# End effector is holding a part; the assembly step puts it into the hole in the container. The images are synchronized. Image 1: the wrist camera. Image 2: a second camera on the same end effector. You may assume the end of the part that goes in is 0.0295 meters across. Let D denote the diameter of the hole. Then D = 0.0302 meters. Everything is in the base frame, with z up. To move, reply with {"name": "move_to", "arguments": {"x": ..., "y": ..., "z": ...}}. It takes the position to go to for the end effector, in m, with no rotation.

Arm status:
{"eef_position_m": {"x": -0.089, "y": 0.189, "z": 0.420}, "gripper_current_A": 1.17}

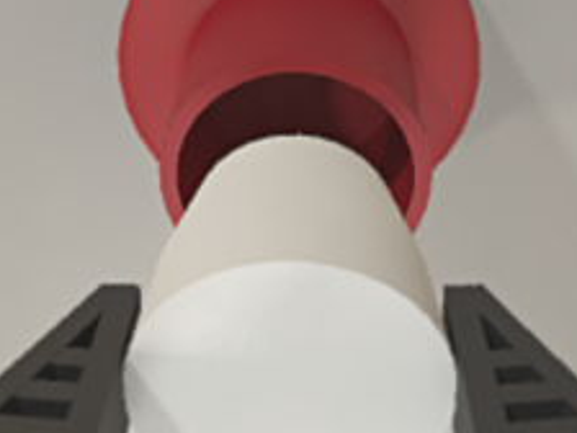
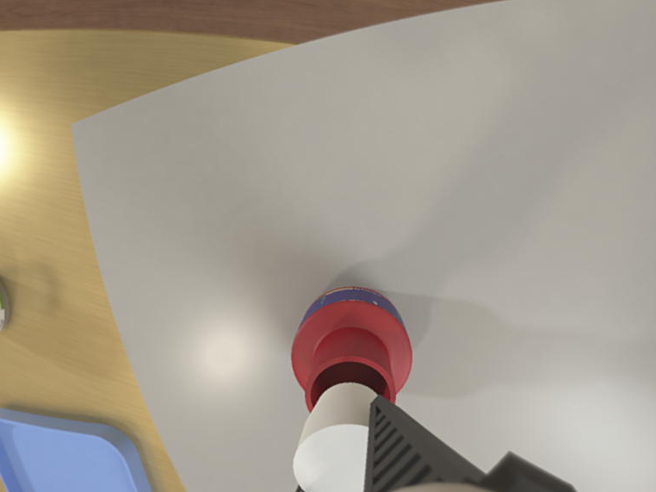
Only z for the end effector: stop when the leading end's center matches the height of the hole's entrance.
{"name": "move_to", "arguments": {"x": -0.089, "y": 0.189, "z": 0.408}}
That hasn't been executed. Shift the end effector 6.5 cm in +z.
{"name": "move_to", "arguments": {"x": -0.089, "y": 0.189, "z": 0.485}}
